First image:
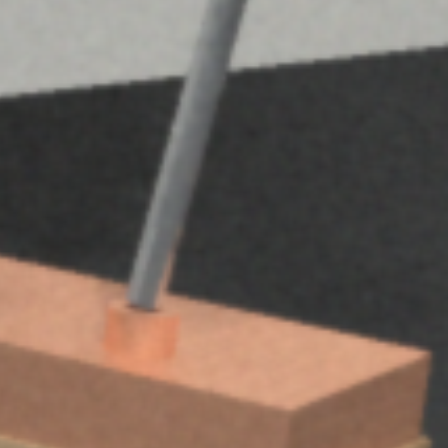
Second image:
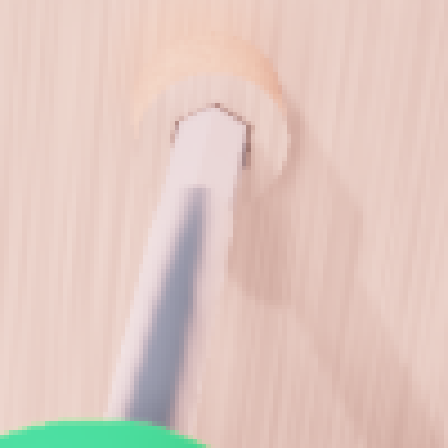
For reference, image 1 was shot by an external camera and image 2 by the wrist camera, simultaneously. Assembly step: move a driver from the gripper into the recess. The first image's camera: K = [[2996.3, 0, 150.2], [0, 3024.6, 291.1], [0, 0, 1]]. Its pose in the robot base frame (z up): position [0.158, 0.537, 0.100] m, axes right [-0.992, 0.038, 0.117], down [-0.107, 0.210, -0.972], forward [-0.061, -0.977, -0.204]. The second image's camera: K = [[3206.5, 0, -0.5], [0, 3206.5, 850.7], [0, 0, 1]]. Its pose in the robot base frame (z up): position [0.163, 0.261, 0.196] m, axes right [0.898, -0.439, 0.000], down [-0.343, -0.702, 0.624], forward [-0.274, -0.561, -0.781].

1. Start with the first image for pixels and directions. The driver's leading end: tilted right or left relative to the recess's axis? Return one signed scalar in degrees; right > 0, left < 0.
-9

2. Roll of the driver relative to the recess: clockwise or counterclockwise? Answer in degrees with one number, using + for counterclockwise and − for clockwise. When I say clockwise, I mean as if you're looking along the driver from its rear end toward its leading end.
3

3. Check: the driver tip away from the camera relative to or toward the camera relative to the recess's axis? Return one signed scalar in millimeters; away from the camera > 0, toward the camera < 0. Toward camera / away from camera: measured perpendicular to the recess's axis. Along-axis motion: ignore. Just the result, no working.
-0.5

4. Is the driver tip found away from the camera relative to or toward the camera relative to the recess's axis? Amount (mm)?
Toward, 0.5 mm

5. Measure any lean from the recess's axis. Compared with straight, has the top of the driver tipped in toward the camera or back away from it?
It has tipped 2 degrees in toward the camera.

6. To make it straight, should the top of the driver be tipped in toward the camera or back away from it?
It should be tipped 2 degrees back away from the camera.
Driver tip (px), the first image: x=142, y=304
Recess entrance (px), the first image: x=144, y=307
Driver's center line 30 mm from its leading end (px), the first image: x=208, y=69
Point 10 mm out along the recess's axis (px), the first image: x=153, y=227
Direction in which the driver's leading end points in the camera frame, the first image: [-0.26, 0.93, 0.24]
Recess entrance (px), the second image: x=211, y=144
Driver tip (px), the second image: x=212, y=139
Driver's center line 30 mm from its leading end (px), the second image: x=152, y=408
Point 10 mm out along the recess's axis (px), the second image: x=220, y=224
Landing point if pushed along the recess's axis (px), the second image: x=212, y=135
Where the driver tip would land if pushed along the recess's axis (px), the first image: x=142, y=308
